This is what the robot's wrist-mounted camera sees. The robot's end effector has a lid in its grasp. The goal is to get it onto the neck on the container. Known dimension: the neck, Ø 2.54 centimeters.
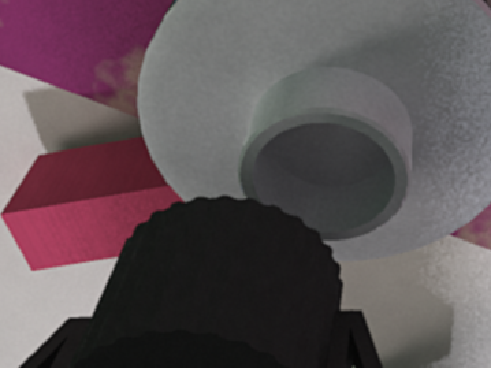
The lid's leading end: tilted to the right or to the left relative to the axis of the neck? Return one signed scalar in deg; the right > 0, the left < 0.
+0.6
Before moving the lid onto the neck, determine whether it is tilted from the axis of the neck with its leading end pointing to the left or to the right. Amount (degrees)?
Right, 0.6°
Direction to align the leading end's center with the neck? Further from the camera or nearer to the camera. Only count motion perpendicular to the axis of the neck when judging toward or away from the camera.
Nearer
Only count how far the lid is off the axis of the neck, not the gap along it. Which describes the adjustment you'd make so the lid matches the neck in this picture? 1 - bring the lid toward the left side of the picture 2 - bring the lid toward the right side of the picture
2
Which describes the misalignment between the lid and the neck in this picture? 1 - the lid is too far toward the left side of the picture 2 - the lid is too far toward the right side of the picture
1
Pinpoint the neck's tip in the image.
(324, 179)
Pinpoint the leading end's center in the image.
(231, 280)
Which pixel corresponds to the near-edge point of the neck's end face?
(339, 114)
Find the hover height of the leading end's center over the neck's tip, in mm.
8 mm
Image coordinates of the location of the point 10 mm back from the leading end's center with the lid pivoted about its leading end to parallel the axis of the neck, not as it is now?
(212, 350)
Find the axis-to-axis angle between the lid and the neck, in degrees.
0.7°
